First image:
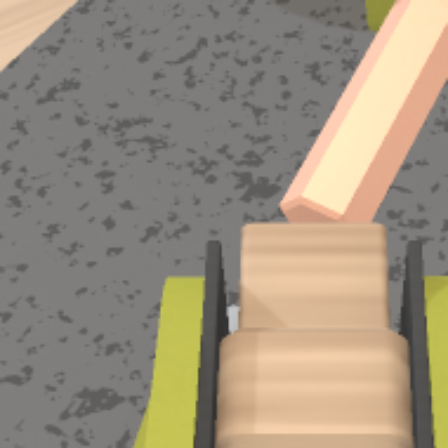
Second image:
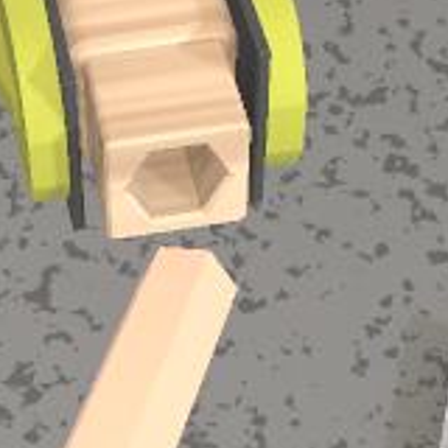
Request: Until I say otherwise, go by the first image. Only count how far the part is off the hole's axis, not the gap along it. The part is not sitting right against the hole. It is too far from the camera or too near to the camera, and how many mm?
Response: Too far from the camera, by 5 mm.
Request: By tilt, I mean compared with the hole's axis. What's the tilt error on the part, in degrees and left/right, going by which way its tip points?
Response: 25.9° left
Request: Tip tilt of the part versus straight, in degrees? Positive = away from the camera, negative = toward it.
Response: +8.8°
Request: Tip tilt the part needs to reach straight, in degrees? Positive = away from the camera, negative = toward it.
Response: -8.8°
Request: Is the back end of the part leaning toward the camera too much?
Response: Yes
